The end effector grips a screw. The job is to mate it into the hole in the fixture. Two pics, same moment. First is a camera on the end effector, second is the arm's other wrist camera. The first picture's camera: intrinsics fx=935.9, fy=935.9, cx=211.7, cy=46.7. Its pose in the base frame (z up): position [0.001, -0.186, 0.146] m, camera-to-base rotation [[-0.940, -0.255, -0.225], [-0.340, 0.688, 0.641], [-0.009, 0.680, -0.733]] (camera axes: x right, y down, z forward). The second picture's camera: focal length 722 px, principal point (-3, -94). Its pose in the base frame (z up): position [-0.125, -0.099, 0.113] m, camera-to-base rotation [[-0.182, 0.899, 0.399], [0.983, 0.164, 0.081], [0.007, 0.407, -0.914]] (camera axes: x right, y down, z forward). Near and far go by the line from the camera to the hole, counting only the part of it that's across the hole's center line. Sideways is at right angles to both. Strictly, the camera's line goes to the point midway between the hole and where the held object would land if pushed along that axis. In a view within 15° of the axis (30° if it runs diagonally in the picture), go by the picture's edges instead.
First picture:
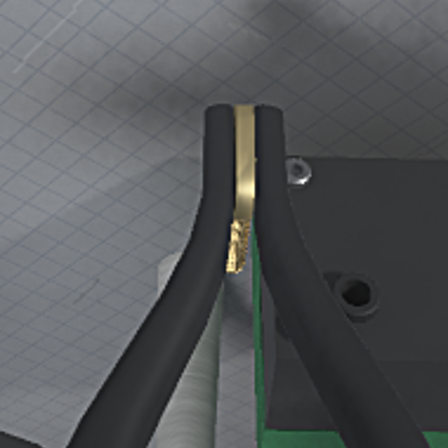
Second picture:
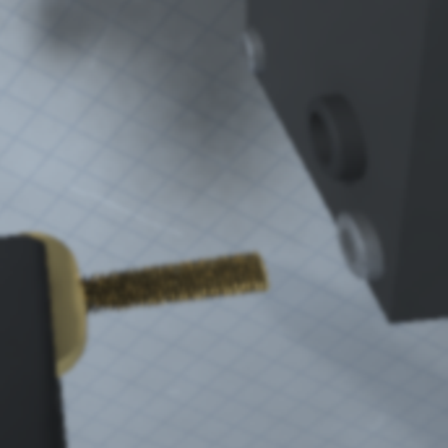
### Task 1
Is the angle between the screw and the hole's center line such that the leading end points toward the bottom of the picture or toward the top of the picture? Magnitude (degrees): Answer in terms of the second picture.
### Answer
1 degree up
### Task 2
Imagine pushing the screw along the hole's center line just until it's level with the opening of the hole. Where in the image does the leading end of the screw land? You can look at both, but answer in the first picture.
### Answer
(230, 279)
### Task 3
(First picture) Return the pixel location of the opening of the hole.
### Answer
(356, 292)
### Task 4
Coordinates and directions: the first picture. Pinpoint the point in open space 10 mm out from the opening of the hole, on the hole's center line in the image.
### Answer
(363, 261)
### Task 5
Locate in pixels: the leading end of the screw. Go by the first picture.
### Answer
(231, 262)
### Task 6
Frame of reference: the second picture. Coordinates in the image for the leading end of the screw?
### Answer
(262, 271)
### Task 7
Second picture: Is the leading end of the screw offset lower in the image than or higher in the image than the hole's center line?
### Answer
Lower
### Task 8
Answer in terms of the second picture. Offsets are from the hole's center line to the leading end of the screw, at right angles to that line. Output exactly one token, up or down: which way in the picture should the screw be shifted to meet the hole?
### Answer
up
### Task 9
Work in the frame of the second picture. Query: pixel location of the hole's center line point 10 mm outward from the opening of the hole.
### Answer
(231, 148)
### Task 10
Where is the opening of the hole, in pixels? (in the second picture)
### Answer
(320, 138)
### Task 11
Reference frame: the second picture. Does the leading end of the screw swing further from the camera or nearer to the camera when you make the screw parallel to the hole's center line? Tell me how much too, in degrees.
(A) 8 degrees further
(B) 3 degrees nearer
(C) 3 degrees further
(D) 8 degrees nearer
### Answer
B
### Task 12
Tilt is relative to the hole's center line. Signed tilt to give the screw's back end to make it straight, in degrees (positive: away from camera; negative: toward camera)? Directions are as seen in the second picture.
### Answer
+3°
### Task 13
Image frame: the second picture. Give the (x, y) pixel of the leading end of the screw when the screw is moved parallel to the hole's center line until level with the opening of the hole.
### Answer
(305, 266)
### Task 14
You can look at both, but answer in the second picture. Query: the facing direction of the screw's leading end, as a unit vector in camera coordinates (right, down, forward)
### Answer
[0.99, -0.13, 0.00]
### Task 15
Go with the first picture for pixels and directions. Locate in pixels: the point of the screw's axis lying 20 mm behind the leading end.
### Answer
(238, 198)
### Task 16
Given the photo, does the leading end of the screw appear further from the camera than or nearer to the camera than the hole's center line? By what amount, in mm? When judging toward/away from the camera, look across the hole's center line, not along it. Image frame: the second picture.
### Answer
19 mm further
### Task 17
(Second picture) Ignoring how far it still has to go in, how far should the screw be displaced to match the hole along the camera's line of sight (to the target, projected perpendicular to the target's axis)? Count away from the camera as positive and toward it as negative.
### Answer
-19 mm
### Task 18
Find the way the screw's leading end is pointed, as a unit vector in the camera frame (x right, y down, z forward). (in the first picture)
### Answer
[-0.04, 0.70, 0.71]
